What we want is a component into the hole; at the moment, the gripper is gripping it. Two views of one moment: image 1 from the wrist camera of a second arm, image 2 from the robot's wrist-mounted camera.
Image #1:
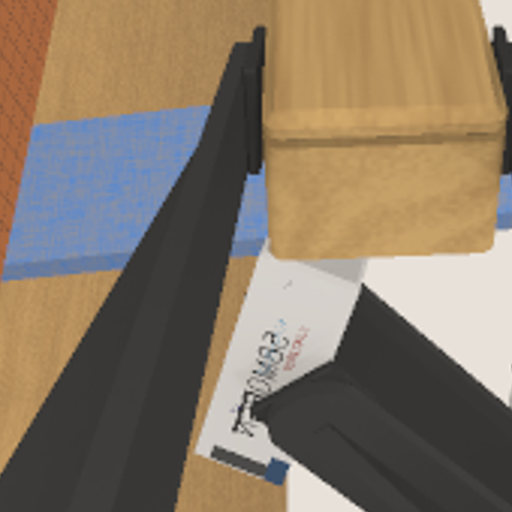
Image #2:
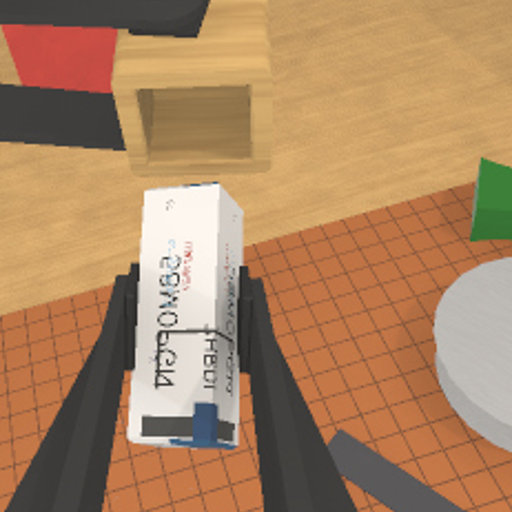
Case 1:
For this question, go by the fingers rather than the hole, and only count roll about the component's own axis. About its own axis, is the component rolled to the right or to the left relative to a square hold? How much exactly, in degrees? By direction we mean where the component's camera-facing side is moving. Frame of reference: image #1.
left, 21°

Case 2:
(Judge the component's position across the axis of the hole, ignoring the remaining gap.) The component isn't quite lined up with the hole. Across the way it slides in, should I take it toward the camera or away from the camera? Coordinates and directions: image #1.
away

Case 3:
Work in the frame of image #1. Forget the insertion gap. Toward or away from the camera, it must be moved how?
Away from the camera

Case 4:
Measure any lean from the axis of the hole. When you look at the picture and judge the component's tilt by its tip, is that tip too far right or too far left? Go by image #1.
The tip is too far right.

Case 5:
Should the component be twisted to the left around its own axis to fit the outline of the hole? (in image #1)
no

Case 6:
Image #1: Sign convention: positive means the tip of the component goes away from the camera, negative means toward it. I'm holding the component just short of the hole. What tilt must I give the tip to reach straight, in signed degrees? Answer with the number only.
-3

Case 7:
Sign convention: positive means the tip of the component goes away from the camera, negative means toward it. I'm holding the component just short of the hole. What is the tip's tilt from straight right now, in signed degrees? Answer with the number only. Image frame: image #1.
3
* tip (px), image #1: (323, 234)
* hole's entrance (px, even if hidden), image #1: (376, 174)
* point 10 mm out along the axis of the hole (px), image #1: (375, 221)
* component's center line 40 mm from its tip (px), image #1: (262, 402)
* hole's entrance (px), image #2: (196, 127)
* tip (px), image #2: (195, 197)
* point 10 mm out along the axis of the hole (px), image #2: (195, 165)
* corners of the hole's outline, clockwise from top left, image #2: (135, 91), (249, 86), (251, 160), (149, 164)
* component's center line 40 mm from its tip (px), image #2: (186, 399)
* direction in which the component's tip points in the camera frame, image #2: [0.05, -0.94, 0.34]
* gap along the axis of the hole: 11.7 mm
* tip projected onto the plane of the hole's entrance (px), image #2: (196, 153)
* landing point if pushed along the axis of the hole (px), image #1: (321, 178)

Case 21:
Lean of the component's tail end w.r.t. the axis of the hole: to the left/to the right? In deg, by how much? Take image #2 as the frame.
left, 1°
